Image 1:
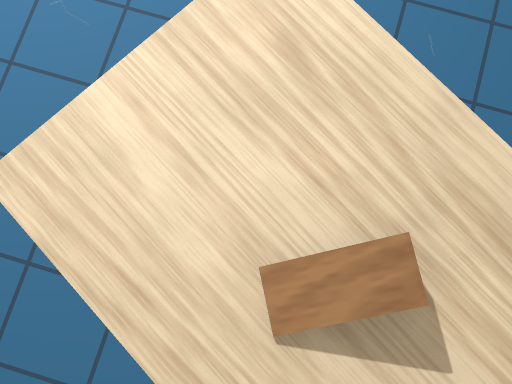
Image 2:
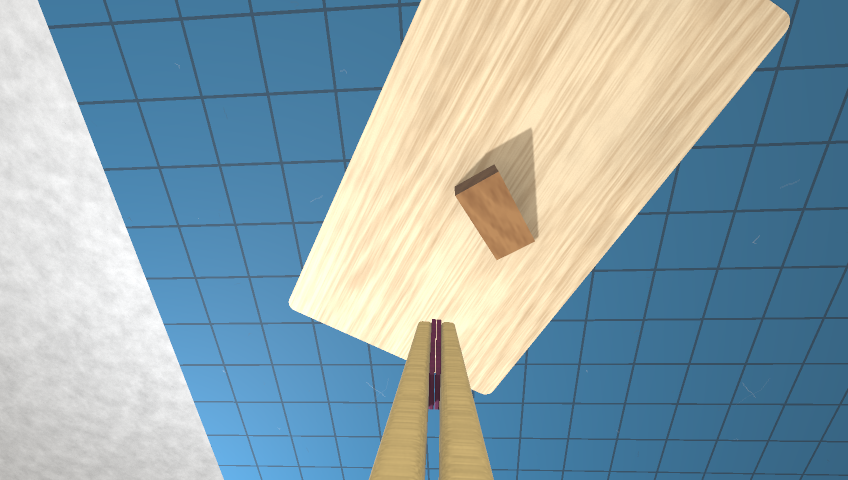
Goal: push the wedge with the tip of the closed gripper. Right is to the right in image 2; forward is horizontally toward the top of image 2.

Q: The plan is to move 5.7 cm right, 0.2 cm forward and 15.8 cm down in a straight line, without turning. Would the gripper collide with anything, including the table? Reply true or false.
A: true
